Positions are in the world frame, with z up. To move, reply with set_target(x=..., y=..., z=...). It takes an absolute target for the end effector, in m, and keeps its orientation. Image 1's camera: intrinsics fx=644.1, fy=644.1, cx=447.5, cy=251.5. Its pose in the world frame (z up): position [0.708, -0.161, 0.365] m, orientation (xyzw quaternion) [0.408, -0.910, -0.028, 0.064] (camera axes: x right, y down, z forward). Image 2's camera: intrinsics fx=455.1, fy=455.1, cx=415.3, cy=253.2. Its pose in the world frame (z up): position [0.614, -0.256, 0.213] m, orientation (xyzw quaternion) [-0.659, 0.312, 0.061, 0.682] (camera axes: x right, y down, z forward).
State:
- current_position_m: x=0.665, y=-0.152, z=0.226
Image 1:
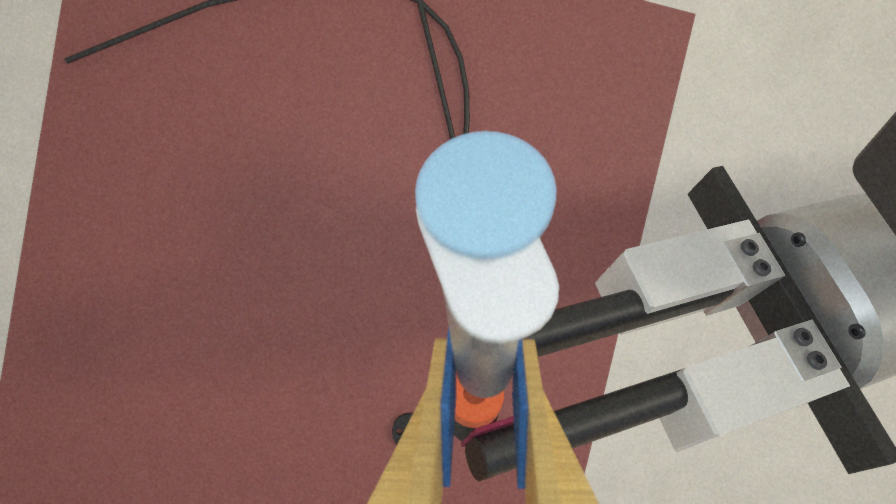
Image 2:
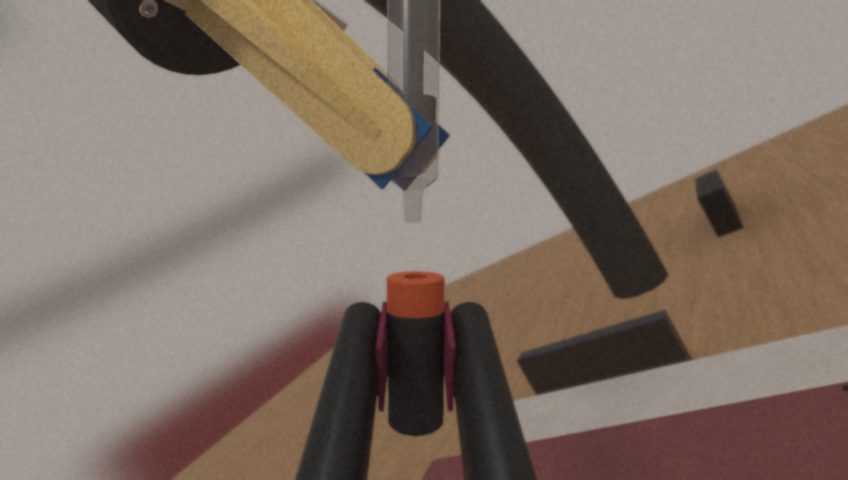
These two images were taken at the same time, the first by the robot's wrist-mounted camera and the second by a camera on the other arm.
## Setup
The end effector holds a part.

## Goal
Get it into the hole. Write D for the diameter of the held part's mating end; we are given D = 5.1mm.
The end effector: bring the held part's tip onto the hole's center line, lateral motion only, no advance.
set_target(x=0.666, y=-0.151, z=0.226)

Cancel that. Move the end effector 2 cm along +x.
set_target(x=0.685, y=-0.152, z=0.226)
